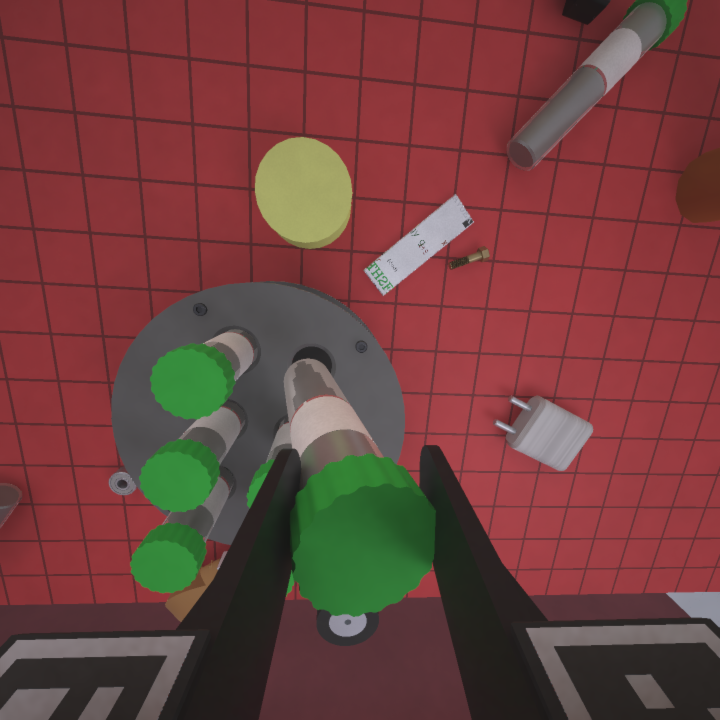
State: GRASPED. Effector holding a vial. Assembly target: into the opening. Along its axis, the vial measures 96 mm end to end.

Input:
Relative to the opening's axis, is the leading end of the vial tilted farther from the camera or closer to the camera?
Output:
farther
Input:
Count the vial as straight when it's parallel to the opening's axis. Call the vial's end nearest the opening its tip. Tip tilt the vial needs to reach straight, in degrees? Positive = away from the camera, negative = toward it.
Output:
-3°
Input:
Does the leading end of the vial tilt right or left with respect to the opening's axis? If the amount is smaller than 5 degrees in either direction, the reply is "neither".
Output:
left
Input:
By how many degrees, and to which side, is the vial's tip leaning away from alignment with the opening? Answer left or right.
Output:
10 degrees, left
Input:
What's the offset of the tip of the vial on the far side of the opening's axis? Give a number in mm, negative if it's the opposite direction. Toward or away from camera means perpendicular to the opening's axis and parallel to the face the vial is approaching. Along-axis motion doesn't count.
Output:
-0.6
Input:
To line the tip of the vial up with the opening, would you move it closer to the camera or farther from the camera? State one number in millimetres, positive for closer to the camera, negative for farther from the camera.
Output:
-0.6
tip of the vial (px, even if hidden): [307, 380]
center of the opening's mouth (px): [311, 367]
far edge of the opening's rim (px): [306, 385]
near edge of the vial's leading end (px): [312, 360]
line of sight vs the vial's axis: 18 degrees
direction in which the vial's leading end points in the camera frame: [-0.26, -0.23, 0.94]
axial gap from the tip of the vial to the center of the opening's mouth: 24.5 mm
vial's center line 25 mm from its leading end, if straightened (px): [301, 401]
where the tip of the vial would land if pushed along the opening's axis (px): [311, 365]
